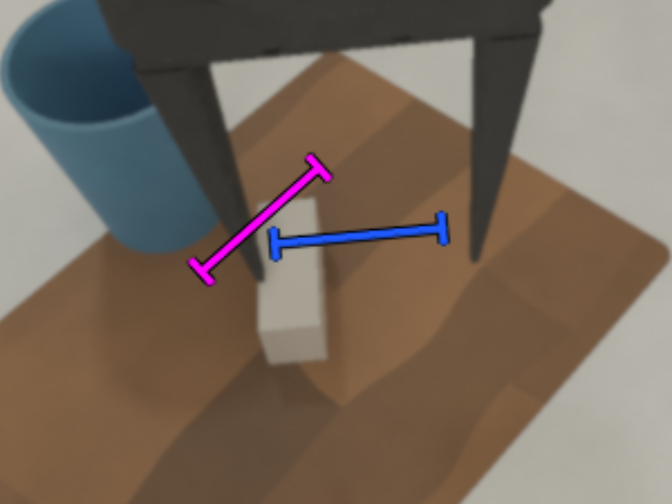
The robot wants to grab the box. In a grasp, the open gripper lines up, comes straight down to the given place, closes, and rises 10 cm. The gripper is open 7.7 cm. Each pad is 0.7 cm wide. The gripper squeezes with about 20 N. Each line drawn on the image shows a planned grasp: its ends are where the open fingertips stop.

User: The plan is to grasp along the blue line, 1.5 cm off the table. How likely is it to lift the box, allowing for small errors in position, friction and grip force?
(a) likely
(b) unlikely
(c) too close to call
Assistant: b
